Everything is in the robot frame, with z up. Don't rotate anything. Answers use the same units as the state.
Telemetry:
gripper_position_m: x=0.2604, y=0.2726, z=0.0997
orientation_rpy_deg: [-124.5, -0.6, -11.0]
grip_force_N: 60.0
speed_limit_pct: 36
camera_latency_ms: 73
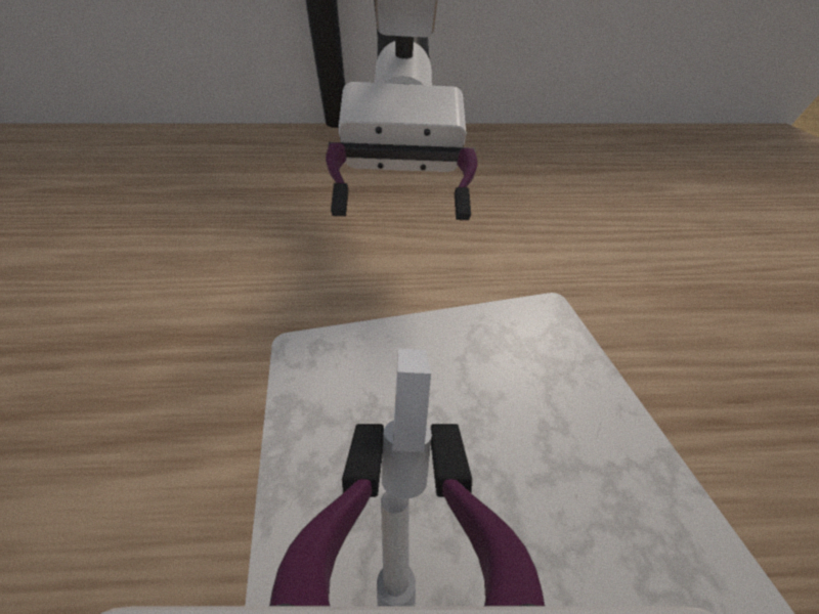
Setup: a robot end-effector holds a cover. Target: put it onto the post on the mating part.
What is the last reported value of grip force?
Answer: 60.0 N
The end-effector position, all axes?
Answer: x=0.2604, y=0.2726, z=0.0997
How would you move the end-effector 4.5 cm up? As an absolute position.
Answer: x=0.2604, y=0.2726, z=0.1447
